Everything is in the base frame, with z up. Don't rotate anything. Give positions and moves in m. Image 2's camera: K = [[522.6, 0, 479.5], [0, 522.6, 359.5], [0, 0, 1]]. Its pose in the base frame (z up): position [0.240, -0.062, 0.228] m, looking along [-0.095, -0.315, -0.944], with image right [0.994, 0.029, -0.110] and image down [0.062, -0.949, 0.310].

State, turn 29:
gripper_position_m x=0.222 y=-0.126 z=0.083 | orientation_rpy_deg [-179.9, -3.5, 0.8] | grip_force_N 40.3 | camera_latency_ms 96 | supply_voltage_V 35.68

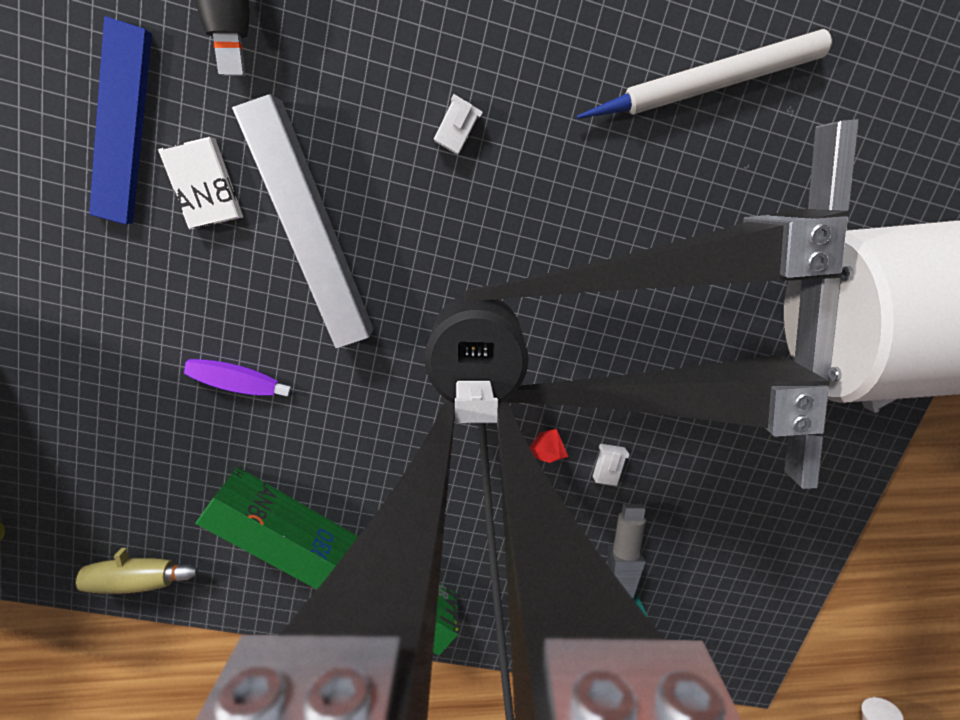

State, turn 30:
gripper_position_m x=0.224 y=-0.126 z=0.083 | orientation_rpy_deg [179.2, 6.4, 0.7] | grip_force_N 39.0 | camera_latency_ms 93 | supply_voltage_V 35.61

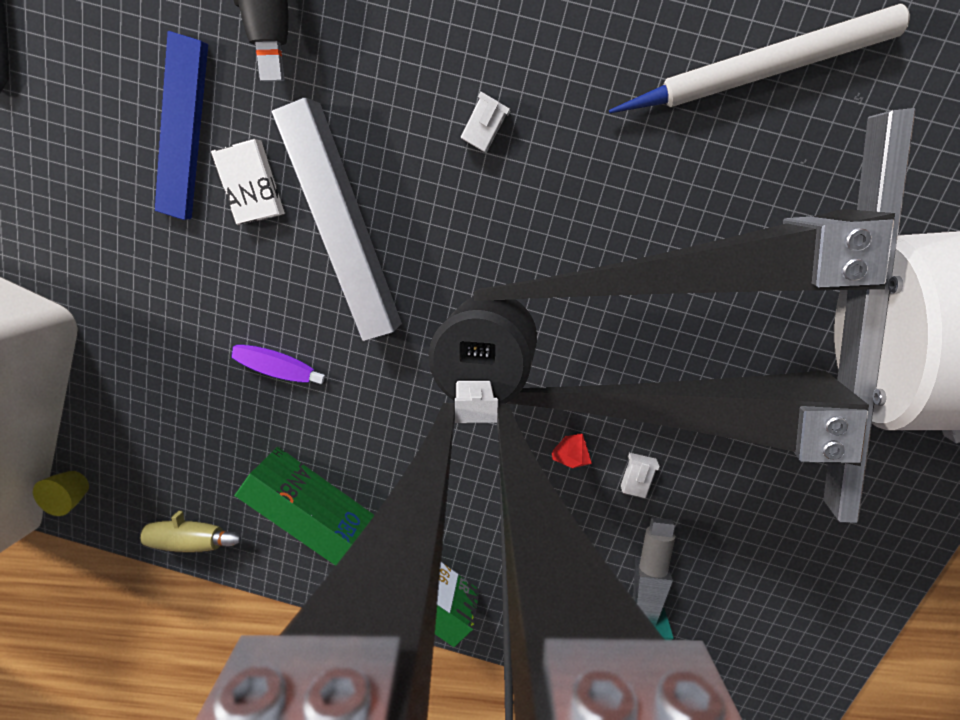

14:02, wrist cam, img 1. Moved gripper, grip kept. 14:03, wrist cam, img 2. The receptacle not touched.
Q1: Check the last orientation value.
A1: [179.2, 6.4, 0.7]
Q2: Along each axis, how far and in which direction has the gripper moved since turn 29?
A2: x=0.002 y=0.000 z=0.000
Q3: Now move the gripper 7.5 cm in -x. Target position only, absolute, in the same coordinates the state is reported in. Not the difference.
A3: x=0.149 y=-0.126 z=0.083
